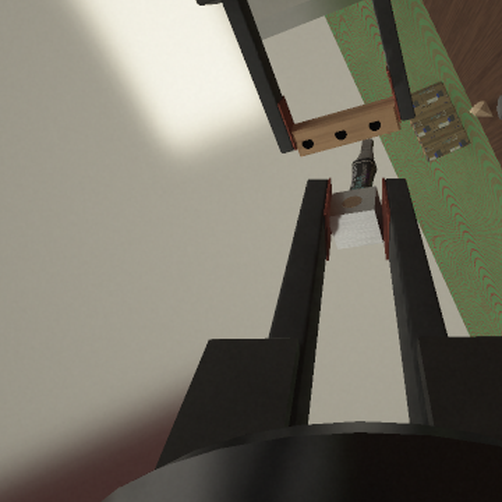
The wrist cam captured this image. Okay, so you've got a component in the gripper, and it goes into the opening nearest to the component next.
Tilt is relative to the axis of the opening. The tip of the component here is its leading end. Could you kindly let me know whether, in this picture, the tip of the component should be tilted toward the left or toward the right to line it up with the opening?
The tip should be tilted toward the left.

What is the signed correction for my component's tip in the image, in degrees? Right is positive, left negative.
-6°

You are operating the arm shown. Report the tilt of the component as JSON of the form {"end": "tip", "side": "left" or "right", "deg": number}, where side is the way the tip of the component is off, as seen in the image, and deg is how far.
{"end": "tip", "side": "right", "deg": 6}

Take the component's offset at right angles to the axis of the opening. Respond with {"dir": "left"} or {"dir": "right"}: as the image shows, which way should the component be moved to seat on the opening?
{"dir": "right"}

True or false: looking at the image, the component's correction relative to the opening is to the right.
True
